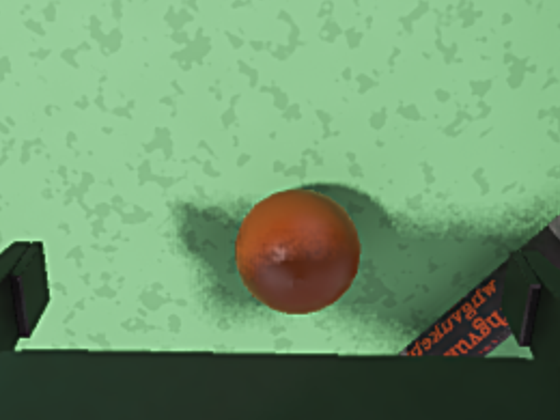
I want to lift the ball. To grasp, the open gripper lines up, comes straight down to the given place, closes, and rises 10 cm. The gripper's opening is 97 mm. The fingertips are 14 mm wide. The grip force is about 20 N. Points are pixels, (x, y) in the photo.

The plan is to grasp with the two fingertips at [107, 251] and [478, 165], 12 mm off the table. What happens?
It's held firmly, and lifts cleanly.
